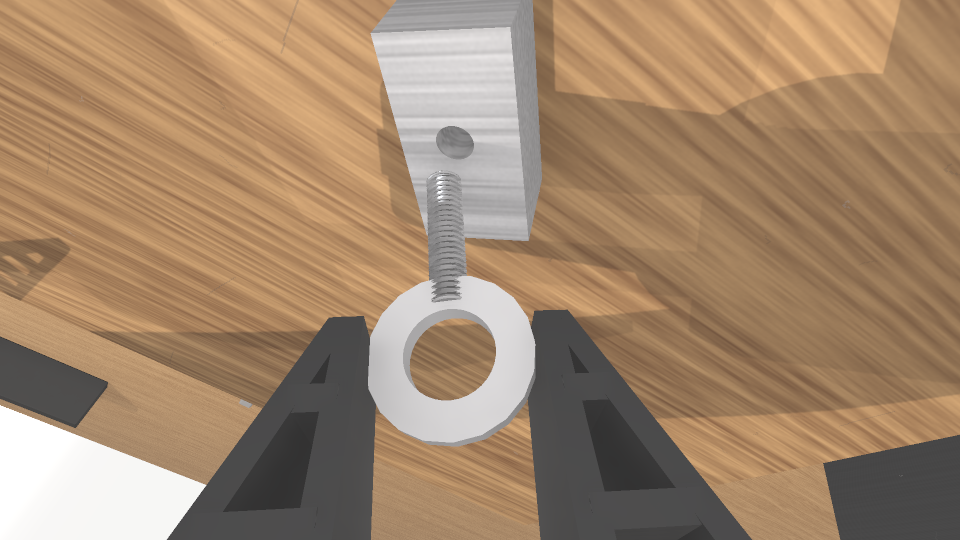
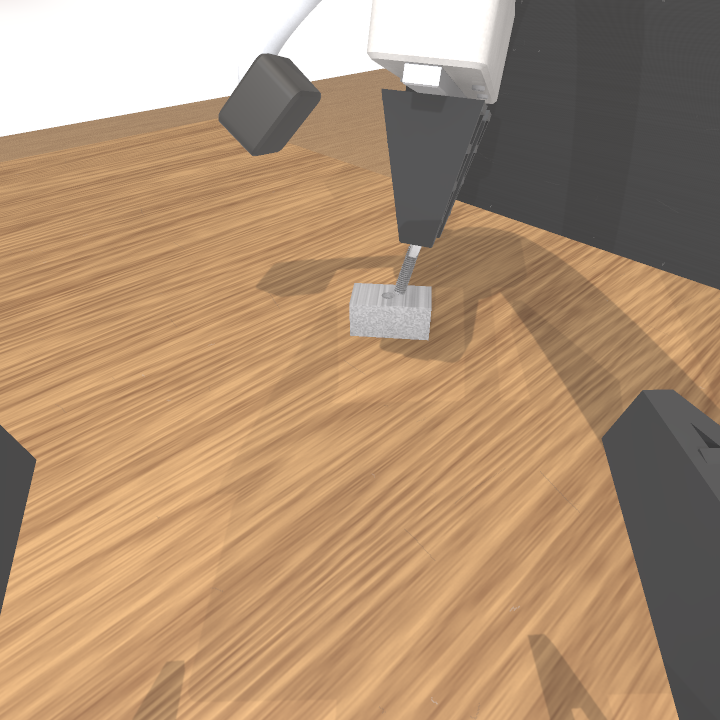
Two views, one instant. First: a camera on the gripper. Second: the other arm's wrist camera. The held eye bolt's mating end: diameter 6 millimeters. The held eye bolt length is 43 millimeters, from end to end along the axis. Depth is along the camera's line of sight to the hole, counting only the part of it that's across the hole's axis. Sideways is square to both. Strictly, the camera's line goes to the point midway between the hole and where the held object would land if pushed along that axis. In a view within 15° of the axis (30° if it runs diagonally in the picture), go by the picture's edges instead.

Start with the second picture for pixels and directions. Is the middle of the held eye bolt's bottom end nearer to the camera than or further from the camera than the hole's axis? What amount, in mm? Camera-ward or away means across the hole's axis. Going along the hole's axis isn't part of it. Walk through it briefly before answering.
The second picture: tip at x=398, y=292, hole at x=388, y=295
The first picture: tip at x=443, y=180, hole at x=454, y=143
Let g be the gap along the axis, d the offset away from the second picture's camera, and s the offset to the right in the second picture
s ≈ 5.2 mm
In the second picture it looks 1.4 mm out along the axis: 0.85 g + 0.52 d - 0.01 s = 1.4
In the first picture it looks 0.7 mm across the axis (right is positive): 0.86 d + 0.52 s = 0.7
Solving: g = 3.1 mm, d = -2.3 mm
Final answer: Nearer, 2.3 mm

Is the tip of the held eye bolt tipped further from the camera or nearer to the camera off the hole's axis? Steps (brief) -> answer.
If it were straight, the held eye bolt would be seen about 59° from end-on
It's seen about 73° from end-on
Its rear end leans 73 - 59 = 14° further from the camera, so its tip points nearer to the camera
Final answer: Nearer
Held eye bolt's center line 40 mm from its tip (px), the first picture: x=454, y=423
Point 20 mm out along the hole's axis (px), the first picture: x=420, y=225
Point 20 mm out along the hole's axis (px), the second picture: x=389, y=259
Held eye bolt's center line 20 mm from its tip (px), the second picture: x=412, y=254
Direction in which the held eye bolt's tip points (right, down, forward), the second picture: [-0.28, 0.86, 0.42]
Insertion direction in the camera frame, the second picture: [0.02, 0.78, 0.62]
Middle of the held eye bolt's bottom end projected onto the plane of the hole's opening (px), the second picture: x=398, y=298
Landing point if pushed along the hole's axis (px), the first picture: x=448, y=169

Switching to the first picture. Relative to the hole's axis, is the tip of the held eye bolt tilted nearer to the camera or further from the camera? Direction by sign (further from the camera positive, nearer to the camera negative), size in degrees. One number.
-8

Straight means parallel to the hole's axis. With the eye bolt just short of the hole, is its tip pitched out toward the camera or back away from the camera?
Out toward the camera
